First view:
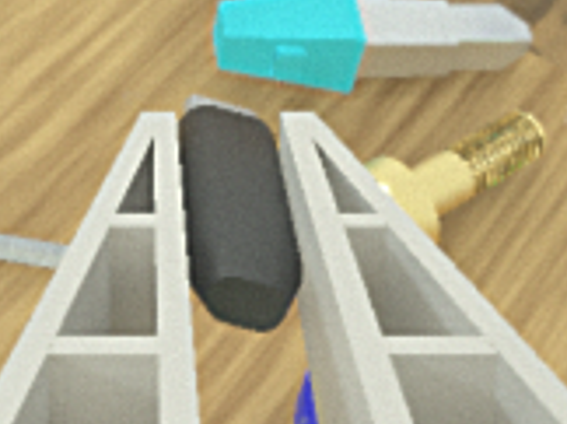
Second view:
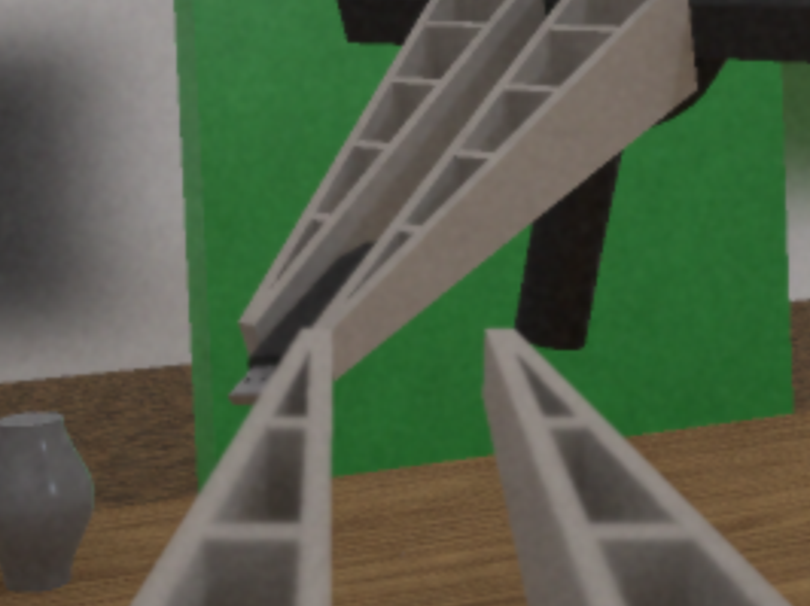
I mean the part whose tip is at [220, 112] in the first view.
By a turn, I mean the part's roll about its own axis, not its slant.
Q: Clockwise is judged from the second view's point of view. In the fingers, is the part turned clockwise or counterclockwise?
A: counterclockwise
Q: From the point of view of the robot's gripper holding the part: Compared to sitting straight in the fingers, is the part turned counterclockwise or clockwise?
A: clockwise
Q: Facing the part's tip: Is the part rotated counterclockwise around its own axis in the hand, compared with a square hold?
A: yes
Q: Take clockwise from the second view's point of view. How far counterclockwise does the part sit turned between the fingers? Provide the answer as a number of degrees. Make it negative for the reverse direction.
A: 17
